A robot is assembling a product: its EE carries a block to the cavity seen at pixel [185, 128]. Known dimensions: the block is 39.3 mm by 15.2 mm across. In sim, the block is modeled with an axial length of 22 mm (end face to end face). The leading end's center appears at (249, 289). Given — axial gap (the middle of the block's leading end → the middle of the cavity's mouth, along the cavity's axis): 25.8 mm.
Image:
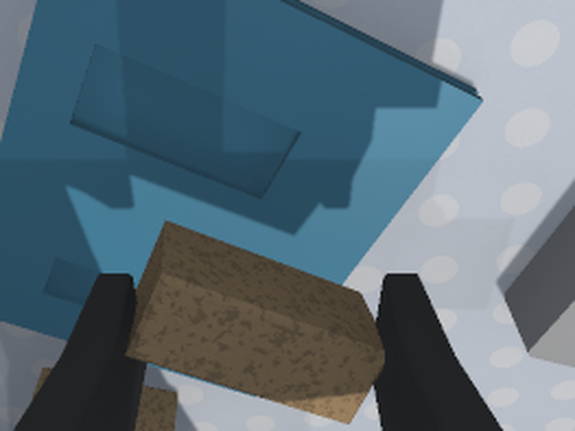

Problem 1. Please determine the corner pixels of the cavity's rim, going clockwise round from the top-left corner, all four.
(95, 43), (301, 132), (261, 199), (69, 123)
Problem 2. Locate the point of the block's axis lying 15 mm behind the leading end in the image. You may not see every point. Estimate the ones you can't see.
(258, 332)
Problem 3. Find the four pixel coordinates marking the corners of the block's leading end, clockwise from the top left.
(168, 224), (352, 292), (321, 347), (142, 286)
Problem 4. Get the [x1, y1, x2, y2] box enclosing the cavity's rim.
[69, 43, 301, 199]
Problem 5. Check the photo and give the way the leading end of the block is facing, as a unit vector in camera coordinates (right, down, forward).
[-0.10, -0.40, 0.91]
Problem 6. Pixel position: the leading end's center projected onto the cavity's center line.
(172, 203)
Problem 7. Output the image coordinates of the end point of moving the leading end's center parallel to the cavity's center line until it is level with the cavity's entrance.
(250, 208)
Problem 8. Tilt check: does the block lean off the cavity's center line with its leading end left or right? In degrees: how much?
left, 4°
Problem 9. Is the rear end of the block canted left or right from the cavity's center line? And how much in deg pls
right, 4°
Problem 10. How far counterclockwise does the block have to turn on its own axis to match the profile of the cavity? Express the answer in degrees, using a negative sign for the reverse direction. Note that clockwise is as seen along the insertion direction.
0
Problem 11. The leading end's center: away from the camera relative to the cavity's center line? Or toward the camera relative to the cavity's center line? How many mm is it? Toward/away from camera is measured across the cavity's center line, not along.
away, 18.2 mm
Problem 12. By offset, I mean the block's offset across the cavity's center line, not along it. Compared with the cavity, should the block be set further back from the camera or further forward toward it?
Further forward
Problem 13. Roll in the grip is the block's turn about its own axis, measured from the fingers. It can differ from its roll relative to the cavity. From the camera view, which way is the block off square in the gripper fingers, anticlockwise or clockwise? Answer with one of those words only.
clockwise
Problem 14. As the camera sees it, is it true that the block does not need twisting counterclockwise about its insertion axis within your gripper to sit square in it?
No
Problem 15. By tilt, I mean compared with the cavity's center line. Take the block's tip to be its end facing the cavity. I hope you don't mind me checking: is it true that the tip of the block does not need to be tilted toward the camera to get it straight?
No
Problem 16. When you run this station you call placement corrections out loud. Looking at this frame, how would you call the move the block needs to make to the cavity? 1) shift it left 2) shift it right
1
